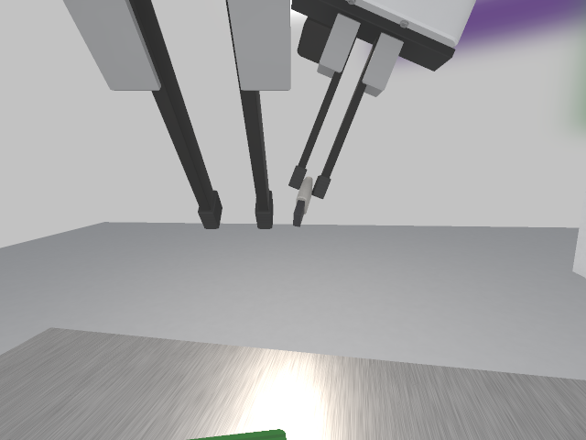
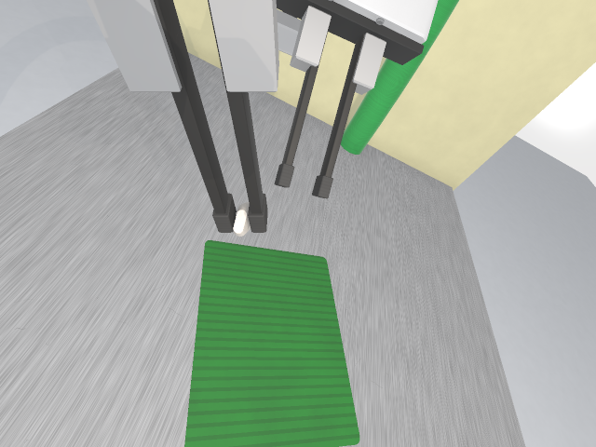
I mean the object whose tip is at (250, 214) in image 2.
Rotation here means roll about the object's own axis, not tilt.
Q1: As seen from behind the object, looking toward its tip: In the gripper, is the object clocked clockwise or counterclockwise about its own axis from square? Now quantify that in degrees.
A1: Clockwise, 15 degrees
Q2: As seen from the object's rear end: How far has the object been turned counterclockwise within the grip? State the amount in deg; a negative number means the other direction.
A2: -15
